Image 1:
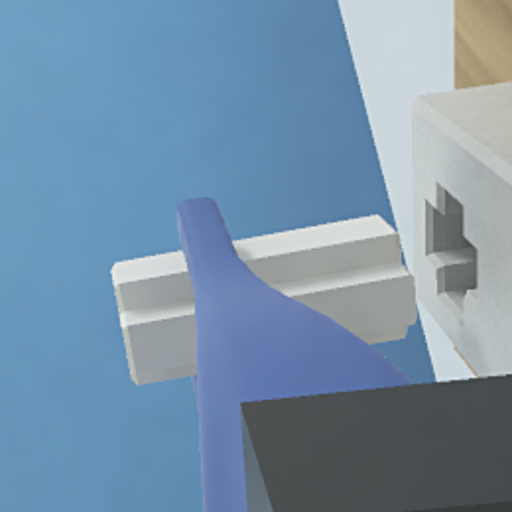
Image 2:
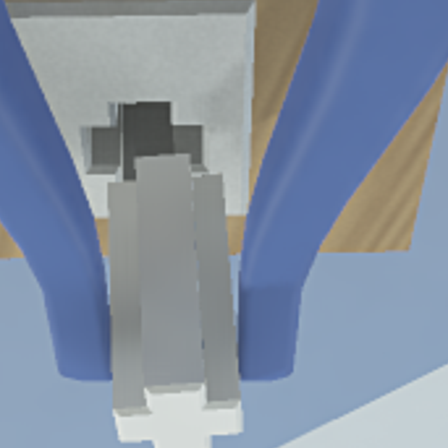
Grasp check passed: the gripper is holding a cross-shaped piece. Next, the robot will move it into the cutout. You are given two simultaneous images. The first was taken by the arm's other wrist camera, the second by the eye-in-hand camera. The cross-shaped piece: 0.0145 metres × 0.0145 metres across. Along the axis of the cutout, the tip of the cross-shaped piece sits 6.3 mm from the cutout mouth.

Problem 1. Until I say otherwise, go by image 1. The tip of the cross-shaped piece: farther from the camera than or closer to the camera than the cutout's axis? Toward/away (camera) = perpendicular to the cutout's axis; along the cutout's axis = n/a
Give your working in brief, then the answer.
Image 1: tip at (396, 275), cutout at (449, 253)
Image 2: tip at (166, 193), cutout at (146, 150)
Let g be the gap along the axis, d the offset away from image 1's camera, and s the offset downward in image 1
s ≈ 1.8 mm
In image 1 it looks 6.7 mm out along the axis: 0.95 g + 0.33 d = 6.7
In image 2 it looks 2.7 mm across the axis (right is positive): 0.52 d + 0.86 s = 2.7
Solving: g = 6.3 mm, d = 2.2 mm
Answer: farther

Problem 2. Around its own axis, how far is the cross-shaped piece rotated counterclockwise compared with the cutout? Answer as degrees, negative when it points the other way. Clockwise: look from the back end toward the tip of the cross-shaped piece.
3

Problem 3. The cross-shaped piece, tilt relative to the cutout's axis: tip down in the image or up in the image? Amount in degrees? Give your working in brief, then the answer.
Tip at (396, 275)
30 mm back along its center line: (164, 316)
If it were straight, that would be at (163, 307)
The difference has a component of 9.6 px down in the image
At about 7.78 px/mm, that's 9.6 / 7.78 = 1.2 mm
Its back end leans asin(1.2 / 30) = 2° that way, so its tip points up in the image
Answer: up, 2°

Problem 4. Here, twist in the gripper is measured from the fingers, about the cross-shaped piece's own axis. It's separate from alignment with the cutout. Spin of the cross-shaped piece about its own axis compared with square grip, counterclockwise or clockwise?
counterclockwise
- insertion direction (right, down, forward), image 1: [0.99, -0.14, -0.06]
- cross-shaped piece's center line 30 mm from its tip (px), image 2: (177, 384)
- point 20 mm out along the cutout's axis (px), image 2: (145, 272)
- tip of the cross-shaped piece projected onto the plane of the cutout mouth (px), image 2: (166, 156)
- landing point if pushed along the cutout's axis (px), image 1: (446, 268)

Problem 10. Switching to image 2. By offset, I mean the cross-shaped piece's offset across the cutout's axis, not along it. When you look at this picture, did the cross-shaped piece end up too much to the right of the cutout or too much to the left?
right

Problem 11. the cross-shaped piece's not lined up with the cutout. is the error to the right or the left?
to the right
